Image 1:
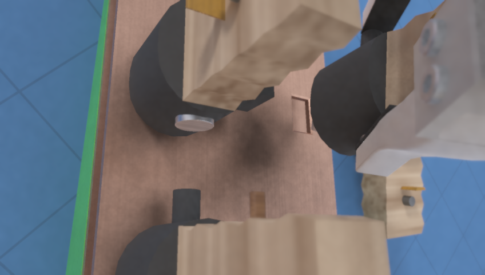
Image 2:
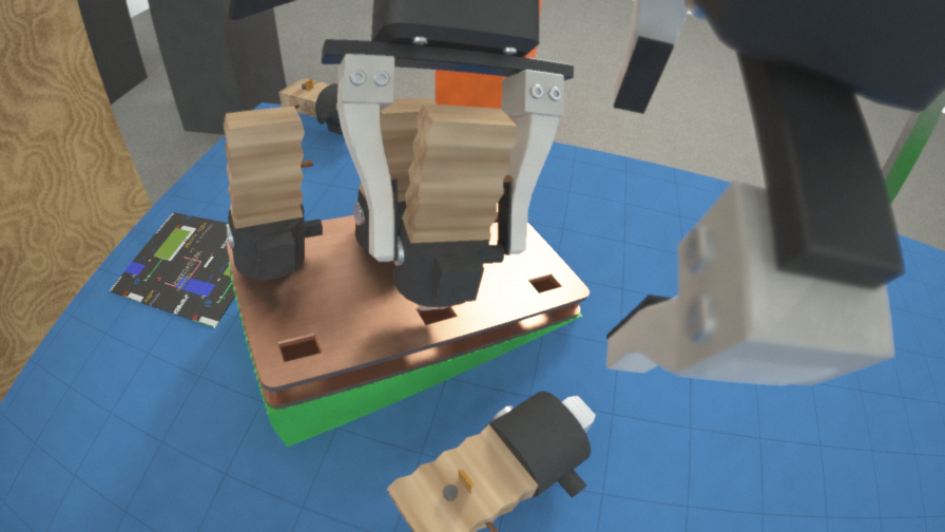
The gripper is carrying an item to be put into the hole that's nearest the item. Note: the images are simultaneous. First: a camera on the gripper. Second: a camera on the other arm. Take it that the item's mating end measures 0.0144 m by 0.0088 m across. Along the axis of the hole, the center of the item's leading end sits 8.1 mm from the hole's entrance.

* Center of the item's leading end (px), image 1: [318, 119]
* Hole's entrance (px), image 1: [302, 114]
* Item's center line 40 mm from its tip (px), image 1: [407, 81]
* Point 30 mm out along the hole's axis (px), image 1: [360, 89]
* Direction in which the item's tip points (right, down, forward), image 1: [-0.50, 0.25, 0.83]
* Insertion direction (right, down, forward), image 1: [-0.54, 0.24, 0.81]
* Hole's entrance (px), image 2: [436, 312]
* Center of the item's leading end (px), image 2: [431, 303]
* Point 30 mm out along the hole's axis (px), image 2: [449, 260]
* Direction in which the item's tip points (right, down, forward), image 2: [-0.19, 0.76, 0.62]
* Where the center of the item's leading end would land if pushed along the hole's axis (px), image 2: [428, 316]
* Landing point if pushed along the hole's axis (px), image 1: [304, 125]

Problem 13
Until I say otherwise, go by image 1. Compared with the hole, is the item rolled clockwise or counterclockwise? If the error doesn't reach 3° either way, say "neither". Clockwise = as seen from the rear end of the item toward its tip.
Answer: Clockwise

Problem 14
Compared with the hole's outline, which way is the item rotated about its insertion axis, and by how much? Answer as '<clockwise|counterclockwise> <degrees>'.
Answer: clockwise 12

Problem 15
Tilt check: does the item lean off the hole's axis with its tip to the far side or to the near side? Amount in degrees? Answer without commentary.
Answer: Far side, 2°

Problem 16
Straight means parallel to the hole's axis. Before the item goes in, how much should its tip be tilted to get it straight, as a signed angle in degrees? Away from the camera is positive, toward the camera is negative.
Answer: -2°

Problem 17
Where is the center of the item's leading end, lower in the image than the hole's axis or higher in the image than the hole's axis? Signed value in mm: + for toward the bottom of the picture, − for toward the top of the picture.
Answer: 4.6

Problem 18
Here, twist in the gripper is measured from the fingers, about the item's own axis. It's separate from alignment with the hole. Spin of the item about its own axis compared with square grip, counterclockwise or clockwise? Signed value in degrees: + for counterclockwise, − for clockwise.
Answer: 0

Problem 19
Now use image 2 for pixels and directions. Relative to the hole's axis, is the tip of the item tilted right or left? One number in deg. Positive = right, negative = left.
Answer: 1

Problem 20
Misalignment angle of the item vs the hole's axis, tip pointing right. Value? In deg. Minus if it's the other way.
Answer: 1

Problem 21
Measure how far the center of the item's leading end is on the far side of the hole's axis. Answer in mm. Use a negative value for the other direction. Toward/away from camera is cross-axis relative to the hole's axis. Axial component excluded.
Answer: -3.6

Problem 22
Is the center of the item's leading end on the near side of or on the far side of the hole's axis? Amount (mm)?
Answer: Near side, 3.6 mm
